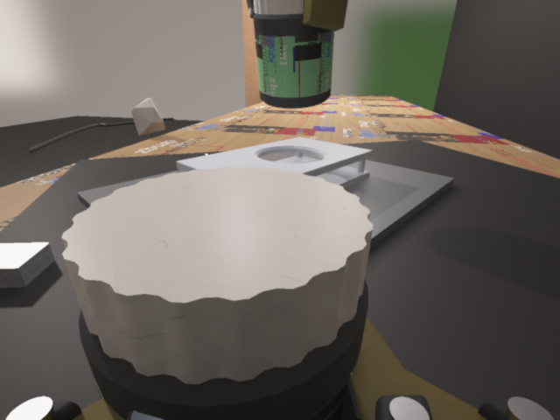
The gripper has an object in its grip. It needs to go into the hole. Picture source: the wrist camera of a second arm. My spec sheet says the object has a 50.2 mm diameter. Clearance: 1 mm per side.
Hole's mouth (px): (291, 153)
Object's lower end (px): (295, 97)
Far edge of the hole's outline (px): (291, 146)
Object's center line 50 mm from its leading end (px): (293, 14)
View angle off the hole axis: 76.5°
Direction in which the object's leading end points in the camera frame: [0.05, 0.79, 0.61]
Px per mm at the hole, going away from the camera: 0.3
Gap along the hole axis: 41 mm
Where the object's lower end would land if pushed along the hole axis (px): (293, 153)
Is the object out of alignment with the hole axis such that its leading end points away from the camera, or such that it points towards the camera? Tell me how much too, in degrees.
Away, 13.6°
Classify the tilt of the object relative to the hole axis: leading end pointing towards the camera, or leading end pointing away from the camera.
Away
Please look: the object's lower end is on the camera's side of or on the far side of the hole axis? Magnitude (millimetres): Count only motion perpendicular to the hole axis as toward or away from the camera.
Unclear from this view: probably between 3 mm to the camera's side and 11 mm to the far side. A closer look or another angle would help.
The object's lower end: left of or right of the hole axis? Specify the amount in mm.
Right, 2 mm
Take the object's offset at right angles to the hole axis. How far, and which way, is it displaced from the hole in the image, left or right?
2 mm right
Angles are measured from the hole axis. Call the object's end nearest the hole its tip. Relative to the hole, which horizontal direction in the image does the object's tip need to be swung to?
Left
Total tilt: 13.9°
